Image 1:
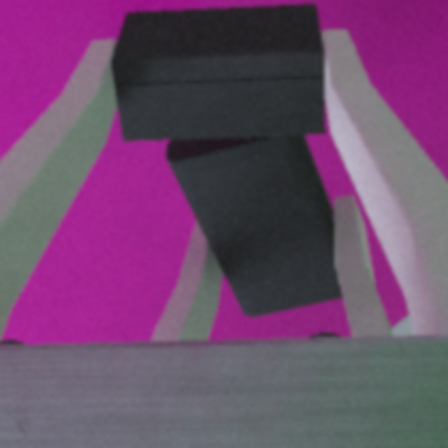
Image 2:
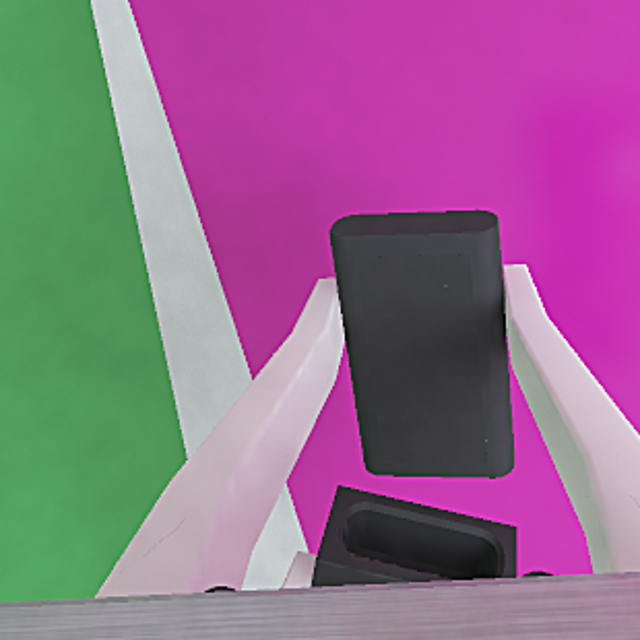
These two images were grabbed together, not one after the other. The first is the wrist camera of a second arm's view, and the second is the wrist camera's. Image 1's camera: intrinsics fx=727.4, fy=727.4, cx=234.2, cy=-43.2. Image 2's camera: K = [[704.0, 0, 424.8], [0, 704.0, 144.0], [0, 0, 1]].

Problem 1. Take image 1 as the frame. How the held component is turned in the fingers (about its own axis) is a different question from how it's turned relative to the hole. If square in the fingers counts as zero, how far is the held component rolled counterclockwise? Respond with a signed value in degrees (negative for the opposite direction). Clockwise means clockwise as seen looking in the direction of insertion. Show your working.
Across its tip, its midline runs from (166, 149) to (294, 115)
Square in the fingers, that would run from (167, 144) to (294, 120)
So it's rolled about 6° clockwise
So: -6

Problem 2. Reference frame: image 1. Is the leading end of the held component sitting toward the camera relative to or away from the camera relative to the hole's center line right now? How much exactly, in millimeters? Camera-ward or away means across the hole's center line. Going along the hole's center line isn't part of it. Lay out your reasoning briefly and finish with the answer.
Image 1: tip at (229, 132), hole at (225, 110)
Image 2: tip at (439, 459), hole at (421, 542)
Let g be the gap along the axis, d the offset away from image 1's camera, and s the offset to the right in image 1
s ≈ 0.6 mm
In image 1 it looks 6.2 mm out along the axis: 0.8 g - 0.59 d = 6.2
In image 2 it looks 19.1 mm out along the axis: 0.63 g + 0.77 d + 0.01 s = 19.1
Solving: g = 16.2 mm, d = 11.5 mm
So: Away, 11.5 mm

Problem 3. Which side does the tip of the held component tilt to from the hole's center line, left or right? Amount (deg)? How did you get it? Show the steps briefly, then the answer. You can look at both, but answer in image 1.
Tip at (229, 132)
50 mm back along its center line: (283, 253)
If it were straight, that would be at (240, 263)
The difference has a component of 43.3 px right
At about 3.24 px/mm, that's 43.3 / 3.24 = 13.4 mm
Its rear end leans asin(13.4 / 50) = 16° that way, so its tip points left
So: Left, 16°

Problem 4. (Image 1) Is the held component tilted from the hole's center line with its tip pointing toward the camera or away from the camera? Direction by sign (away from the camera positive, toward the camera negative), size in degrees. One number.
-1
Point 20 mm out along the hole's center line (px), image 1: (230, 171)
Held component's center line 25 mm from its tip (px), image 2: (430, 378)
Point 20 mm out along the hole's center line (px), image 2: (435, 483)
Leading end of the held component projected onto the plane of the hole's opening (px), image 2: (428, 505)
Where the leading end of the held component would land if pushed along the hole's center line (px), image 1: (225, 84)
